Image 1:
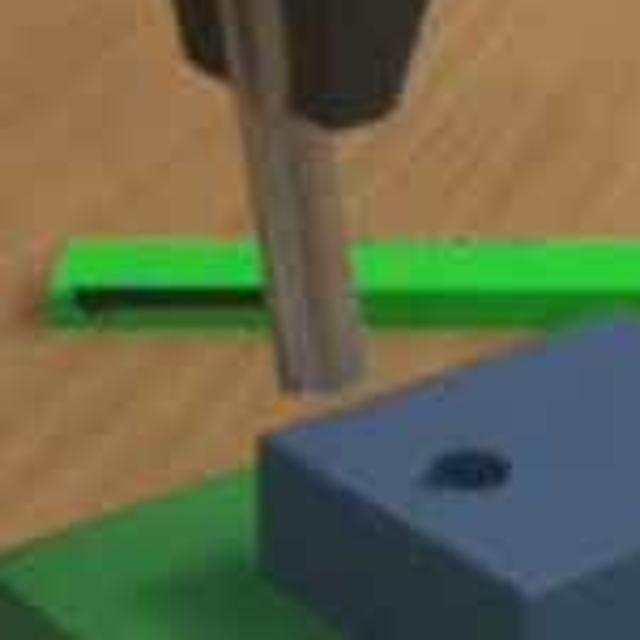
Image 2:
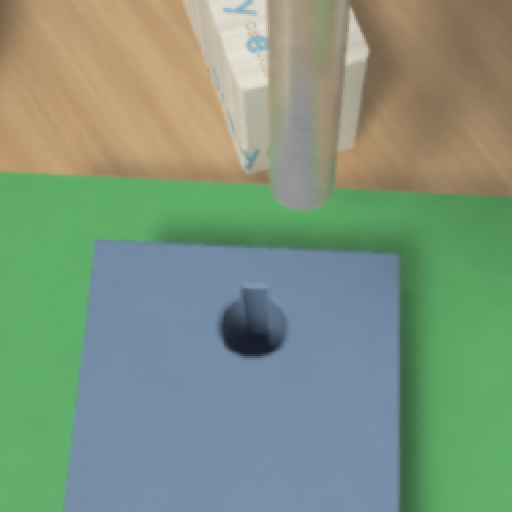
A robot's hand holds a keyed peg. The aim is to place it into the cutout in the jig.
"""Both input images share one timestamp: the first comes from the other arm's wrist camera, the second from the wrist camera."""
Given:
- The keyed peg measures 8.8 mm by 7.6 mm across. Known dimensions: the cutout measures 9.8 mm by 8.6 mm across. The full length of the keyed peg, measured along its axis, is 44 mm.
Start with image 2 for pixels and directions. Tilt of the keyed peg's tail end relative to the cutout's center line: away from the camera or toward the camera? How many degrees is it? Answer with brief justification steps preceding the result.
If it were straight, the keyed peg would be seen about 36° from end-on
It's seen about 44° from end-on
Its tail end leans 44 - 36 = 8° away from the camera, so its tip points toward the camera
So: 8° away

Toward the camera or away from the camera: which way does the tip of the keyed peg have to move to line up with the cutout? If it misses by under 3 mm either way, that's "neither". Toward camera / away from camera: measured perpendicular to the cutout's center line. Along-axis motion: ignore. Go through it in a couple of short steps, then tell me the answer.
Image 2: tip at [301, 184], cutout at [253, 325]
Image 1: tip at [327, 373], cutout at [464, 468]
Let g be the gap along the axis, d the offset away from image 2's camera, and s the offset to the right in image 2
s ≈ 6.3 mm
In image 2 it looks 15.7 mm out along the axis: 0.44 g + 0.9 d - 0.07 s = 15.7
In image 1 it looks 8.6 mm out along the axis: 0.89 g - 0.33 d + 0.33 s = 8.6
Solving: g = 11.8 mm, d = 12.1 mm
So: Toward
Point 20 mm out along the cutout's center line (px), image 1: [467, 279]
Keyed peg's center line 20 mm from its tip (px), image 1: [299, 184]
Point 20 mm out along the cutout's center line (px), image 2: [245, 238]
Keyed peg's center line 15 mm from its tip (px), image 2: [305, 69]
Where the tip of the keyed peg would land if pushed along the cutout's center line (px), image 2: [299, 240]
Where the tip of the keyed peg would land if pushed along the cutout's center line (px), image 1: [328, 485]

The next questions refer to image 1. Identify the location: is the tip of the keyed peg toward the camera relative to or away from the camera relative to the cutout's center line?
Toward

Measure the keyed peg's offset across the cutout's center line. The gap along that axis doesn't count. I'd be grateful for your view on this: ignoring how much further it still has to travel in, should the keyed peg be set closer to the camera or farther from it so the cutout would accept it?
farther

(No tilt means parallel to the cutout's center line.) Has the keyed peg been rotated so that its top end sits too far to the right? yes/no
no

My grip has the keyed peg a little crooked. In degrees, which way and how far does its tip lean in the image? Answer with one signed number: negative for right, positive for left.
-6°
